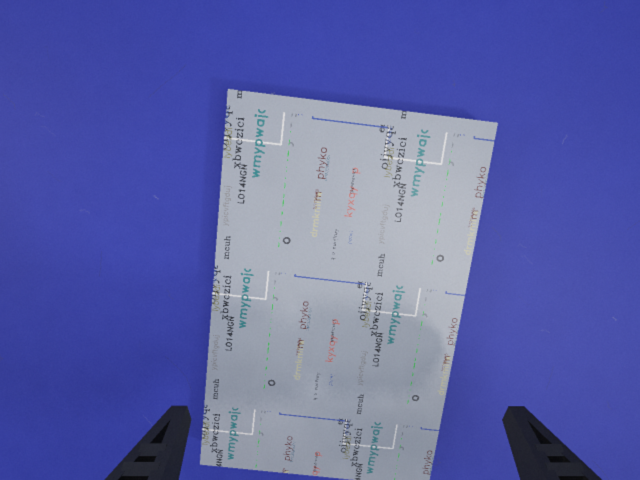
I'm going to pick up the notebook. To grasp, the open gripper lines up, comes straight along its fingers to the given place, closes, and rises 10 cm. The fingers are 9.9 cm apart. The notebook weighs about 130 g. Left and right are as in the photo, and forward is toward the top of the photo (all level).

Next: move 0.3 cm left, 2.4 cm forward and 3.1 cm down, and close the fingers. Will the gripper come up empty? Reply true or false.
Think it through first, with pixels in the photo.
Open fingertips: (203, 304) and (465, 305)
Their height above the table: 0.8 cm
Way in: clear.
The fingers overlap it by 0.6 cm from their tips.
Width at the pads: 9.2 cm
Once gripped, the pads press on it about 5° from head-on.
Weight: about 130 g
Center of mass: (336, 301)
The pads can hold that.
Answer: false
